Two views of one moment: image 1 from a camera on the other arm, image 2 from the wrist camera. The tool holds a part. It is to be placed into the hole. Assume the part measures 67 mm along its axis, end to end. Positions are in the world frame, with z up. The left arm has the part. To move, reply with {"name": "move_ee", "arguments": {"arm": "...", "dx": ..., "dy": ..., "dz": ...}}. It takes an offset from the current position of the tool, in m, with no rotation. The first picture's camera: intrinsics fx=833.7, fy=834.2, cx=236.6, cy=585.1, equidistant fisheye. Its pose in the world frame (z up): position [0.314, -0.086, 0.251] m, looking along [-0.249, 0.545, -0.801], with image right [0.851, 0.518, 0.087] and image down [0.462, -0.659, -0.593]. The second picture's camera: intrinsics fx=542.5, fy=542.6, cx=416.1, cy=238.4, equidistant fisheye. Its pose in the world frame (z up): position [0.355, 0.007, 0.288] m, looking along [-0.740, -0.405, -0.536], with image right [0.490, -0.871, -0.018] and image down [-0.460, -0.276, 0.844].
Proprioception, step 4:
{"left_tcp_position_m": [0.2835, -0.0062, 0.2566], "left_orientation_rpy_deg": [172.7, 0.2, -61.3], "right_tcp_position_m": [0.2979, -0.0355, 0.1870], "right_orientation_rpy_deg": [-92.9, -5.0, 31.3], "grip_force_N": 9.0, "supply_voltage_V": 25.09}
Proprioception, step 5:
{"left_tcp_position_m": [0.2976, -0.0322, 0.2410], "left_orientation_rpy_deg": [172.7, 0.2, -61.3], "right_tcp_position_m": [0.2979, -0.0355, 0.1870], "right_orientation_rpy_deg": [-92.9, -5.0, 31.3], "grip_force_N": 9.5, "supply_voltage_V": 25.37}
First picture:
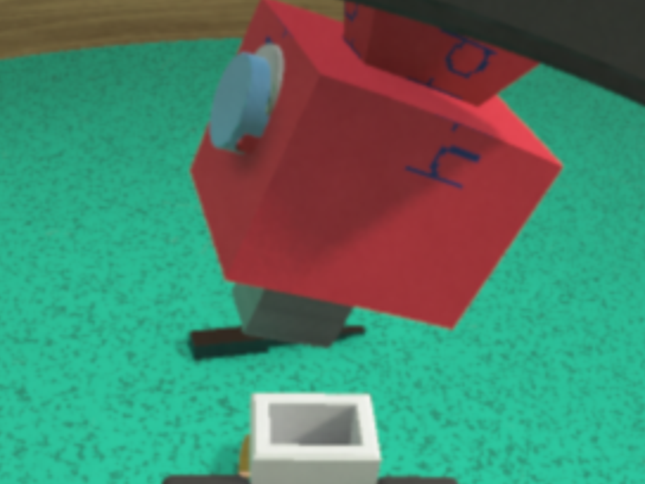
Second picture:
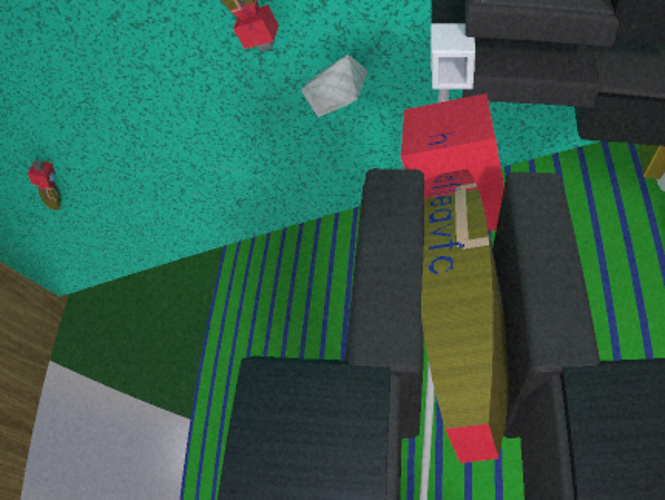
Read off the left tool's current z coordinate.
0.2410 m
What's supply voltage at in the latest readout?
25.37 V
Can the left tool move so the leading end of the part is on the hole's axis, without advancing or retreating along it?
{"name": "move_ee", "arguments": {"arm": "left", "dx": 0.0029, "dy": 0.0018, "dz": 0.0003}}
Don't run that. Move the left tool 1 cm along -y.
{"name": "move_ee", "arguments": {"arm": "left", "dx": 0.0000, "dy": -0.0100, "dz": 0.0000}}
